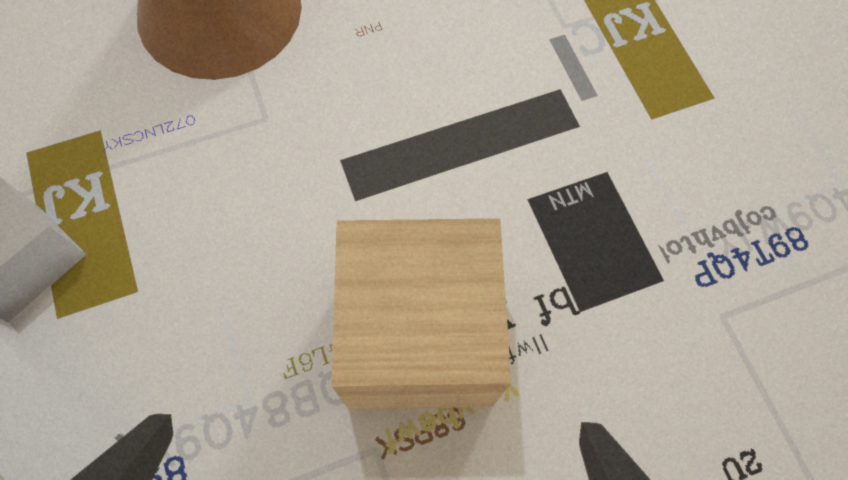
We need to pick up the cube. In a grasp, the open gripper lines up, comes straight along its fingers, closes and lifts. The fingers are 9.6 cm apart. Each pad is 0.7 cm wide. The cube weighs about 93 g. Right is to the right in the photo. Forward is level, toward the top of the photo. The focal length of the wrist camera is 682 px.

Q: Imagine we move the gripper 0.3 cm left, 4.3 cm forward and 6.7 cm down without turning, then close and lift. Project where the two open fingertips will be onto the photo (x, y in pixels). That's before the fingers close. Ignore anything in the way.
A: [243, 319] and [517, 325]

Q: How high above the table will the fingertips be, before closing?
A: 2.6 cm

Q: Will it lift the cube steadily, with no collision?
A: Yes.

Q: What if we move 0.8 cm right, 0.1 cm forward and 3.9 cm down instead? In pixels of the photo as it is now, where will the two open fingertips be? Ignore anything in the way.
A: [246, 436] and [578, 443]
